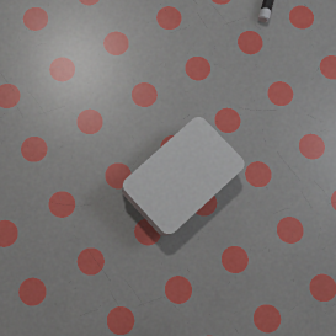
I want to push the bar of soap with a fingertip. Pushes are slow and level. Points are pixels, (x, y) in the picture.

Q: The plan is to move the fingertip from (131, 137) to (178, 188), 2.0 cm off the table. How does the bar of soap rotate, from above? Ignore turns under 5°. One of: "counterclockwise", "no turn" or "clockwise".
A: counterclockwise
